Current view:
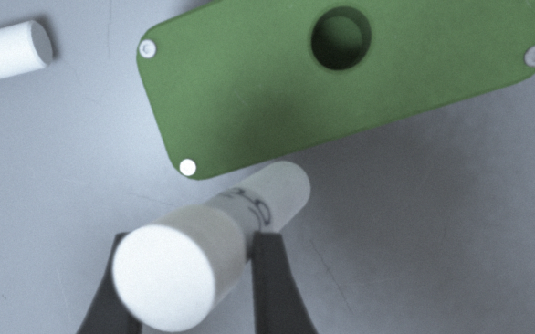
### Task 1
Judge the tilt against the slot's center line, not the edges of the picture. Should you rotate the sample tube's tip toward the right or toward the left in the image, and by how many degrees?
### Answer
Toward the left, 12°
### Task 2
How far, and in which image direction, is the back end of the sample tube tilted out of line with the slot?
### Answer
12° to the left
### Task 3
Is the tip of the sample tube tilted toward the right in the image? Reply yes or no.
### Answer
yes
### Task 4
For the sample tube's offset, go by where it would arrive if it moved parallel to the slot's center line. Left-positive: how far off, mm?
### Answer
12.4 mm
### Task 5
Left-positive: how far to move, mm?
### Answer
-12.4 mm
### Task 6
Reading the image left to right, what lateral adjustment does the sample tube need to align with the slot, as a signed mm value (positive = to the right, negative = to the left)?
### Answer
+12.4 mm
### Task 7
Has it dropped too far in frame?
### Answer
Yes
